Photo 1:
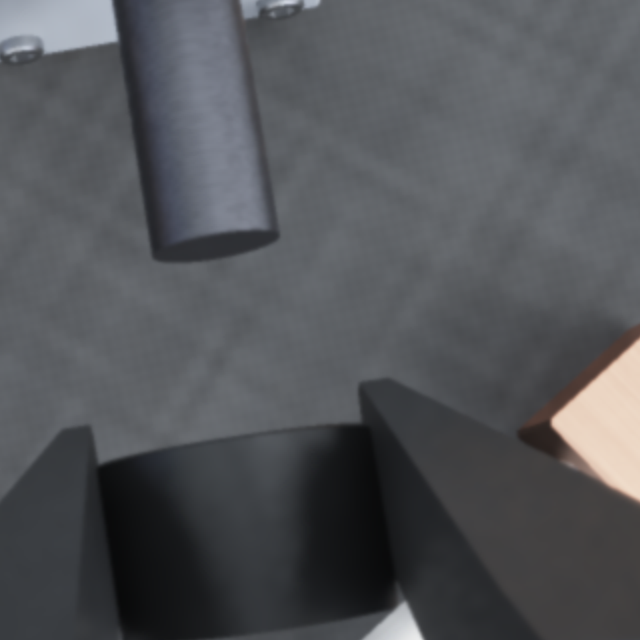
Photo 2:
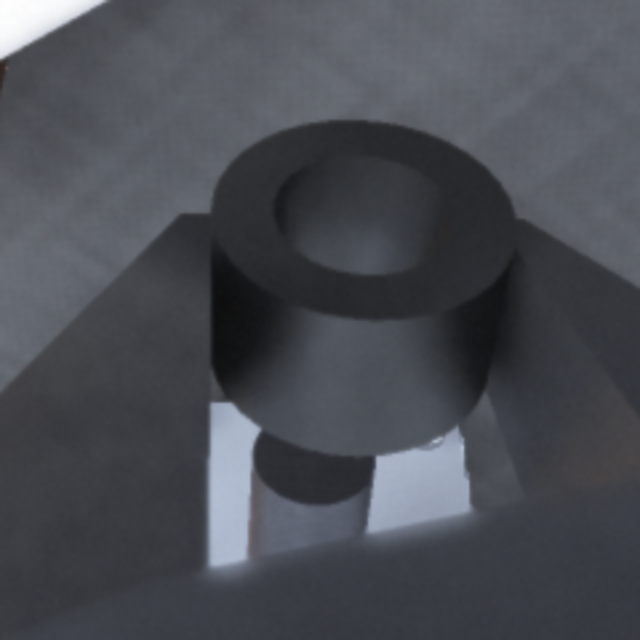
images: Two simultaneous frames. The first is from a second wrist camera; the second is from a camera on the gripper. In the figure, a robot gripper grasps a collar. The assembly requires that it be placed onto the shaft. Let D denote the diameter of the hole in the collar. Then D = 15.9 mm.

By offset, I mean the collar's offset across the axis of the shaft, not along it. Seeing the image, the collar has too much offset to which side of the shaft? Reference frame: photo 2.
The right
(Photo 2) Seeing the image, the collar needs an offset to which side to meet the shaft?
The left
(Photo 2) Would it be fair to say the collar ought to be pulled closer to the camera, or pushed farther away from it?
pushed
